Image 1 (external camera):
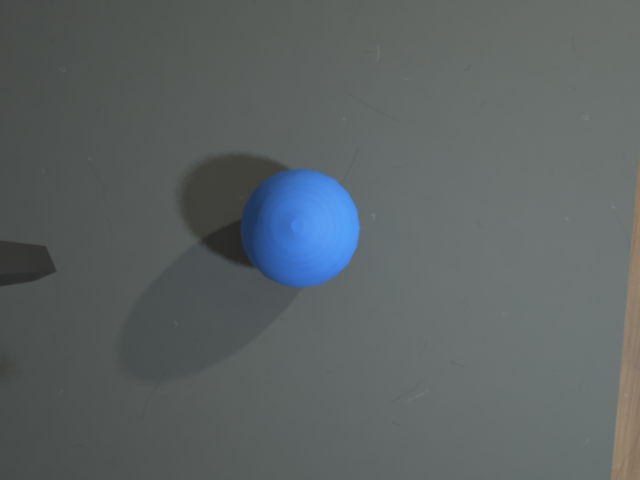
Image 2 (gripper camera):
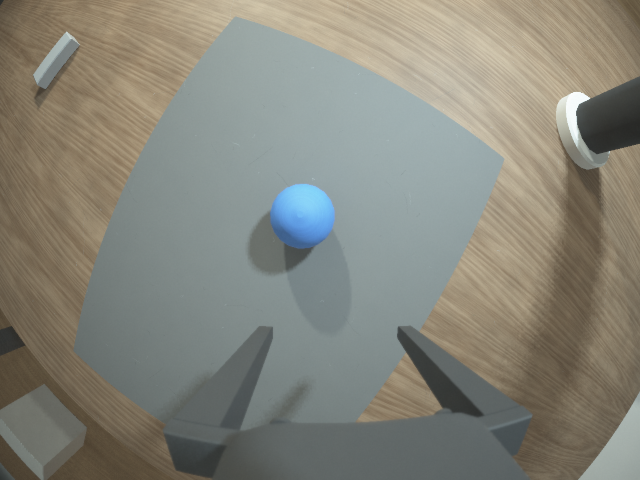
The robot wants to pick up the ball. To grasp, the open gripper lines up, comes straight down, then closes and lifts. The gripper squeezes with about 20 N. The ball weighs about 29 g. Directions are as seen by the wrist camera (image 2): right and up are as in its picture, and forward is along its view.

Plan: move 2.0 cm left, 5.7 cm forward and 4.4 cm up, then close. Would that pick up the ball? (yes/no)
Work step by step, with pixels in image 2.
Open fingertips: [257, 244] and [350, 245]
Their height above the table: 2.6 cm
Way in: clear.
The fingers overlap it by 1.1 cm from their tips.
They meet a corner or a slope.
That's too steep for friction to hold.
Answer: no
